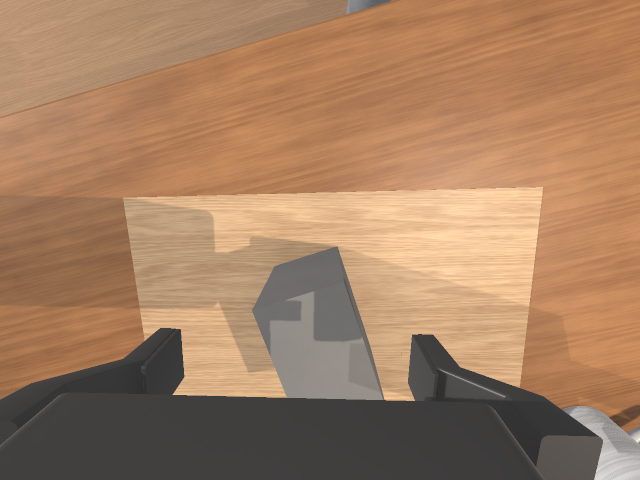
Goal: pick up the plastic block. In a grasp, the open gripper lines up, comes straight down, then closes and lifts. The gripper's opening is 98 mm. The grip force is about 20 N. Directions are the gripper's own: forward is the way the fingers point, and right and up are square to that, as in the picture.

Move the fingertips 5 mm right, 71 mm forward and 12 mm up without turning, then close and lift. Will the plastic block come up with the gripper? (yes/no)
yes

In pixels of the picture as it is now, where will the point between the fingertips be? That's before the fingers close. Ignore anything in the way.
(312, 276)

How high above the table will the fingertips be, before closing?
52 mm
